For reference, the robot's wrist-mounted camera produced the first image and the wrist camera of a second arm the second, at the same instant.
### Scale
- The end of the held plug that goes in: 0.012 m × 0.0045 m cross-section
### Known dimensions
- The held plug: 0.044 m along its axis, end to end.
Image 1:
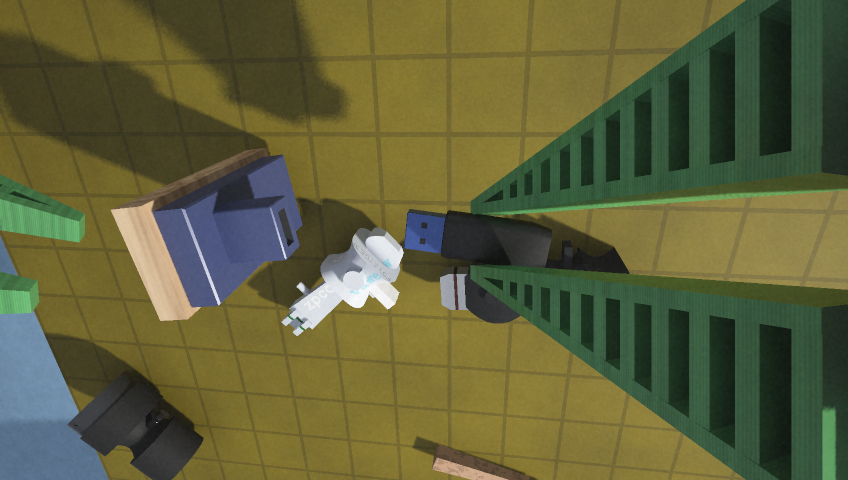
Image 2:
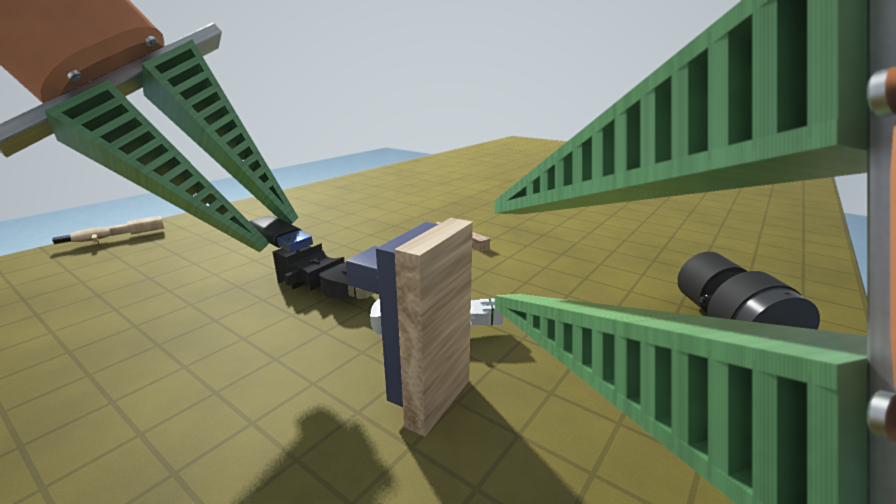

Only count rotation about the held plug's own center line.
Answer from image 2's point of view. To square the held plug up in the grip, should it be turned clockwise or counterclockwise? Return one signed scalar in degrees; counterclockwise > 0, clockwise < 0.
20.6
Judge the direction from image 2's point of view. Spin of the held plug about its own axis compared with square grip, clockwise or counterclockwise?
Clockwise
